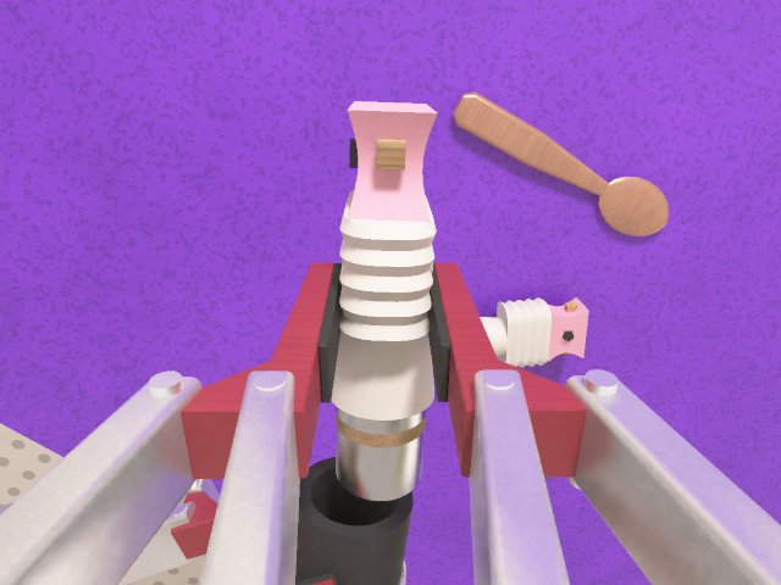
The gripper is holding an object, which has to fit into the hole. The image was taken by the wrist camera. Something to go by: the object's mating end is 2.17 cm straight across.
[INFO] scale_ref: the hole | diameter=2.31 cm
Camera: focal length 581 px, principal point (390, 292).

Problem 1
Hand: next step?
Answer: Tilt the object's back end 5° right, pivoting on its tip. Shift the object 5.6 mm left and 4.0 mm away from the camera. Then push it straight in.
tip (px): (378, 472)
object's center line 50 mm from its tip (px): (385, 288)
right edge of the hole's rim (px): (397, 498)
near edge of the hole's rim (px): (349, 524)
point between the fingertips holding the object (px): (384, 286)
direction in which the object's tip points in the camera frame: [-0.04, 0.93, 0.36]
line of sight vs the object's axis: 52°
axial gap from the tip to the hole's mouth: 10.5 mm
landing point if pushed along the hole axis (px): (374, 505)
